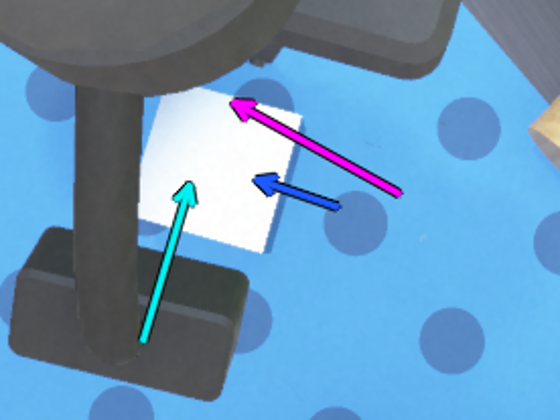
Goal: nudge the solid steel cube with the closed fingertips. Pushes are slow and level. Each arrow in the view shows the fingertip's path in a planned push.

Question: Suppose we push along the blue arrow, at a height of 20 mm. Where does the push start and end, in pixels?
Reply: From (336, 206) to (257, 179)

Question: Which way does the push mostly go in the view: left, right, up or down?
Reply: left

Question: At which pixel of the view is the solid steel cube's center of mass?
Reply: (220, 169)

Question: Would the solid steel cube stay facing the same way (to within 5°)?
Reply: Yes.
